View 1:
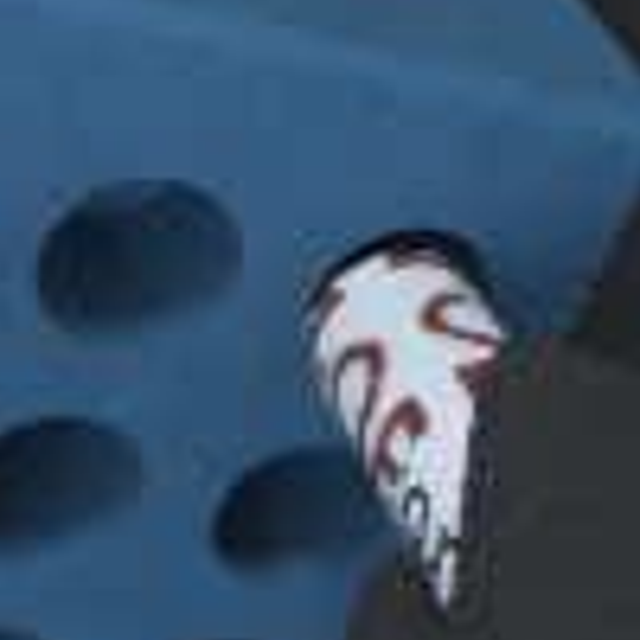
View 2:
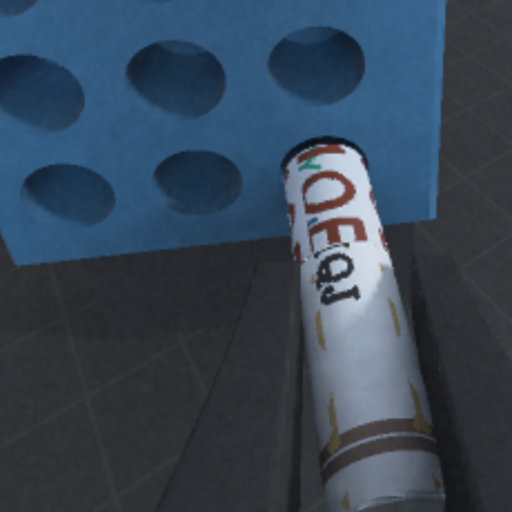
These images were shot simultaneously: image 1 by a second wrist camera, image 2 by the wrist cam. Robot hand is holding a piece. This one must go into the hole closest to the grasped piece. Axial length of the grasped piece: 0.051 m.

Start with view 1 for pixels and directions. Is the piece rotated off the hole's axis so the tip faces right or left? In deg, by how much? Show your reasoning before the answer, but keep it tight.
Tip at (388, 324)
10 mm back along its center line: (435, 397)
If it were straight, that would be at (426, 402)
The difference has a component of 10.1 px right
At about 13.08 px/mm, that's 10.1 / 13.08 = 0.8 mm
Its rear end leans asin(0.8 / 10) = 5° that way, so its tip points left
Final answer: Left, 5°
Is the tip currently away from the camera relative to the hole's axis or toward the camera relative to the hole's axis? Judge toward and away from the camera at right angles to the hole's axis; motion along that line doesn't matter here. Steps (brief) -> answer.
View 1: tip at (388, 324), hole at (401, 308)
View 2: tip at (324, 172), hole at (324, 170)
Let g be the gap along the axis, d the offset away from view 1's camera, and s the offset to the right in view 1
s ≈ -1.5 mm
In view 1 it looks 0.6 mm out along the axis: 0.66 g + 0.75 d + 0.01 s = 0.6
In view 2 it looks 0.0 mm across the axis (right is positive): -0.75 d + 0.67 s = 0.0
Solving: g = 2.5 mm, d = -1.3 mm
Final answer: Toward
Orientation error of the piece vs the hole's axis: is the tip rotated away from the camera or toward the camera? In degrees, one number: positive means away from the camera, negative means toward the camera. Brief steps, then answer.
If it were straight, the piece would be seen about 42° from end-on
It's seen about 42° from end-on
Its rear end leans 42 - 42 = 0°
Final answer: 0
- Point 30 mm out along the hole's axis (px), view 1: (530, 565)
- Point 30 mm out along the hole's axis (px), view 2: (343, 328)
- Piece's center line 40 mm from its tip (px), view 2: (373, 423)
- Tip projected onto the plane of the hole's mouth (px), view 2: (323, 161)
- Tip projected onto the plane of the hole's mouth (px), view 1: (379, 305)
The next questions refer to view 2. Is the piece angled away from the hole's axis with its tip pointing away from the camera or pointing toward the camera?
Toward
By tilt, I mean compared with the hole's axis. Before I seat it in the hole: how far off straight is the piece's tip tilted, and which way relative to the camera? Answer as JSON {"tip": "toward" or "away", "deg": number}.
{"tip": "toward", "deg": 3}
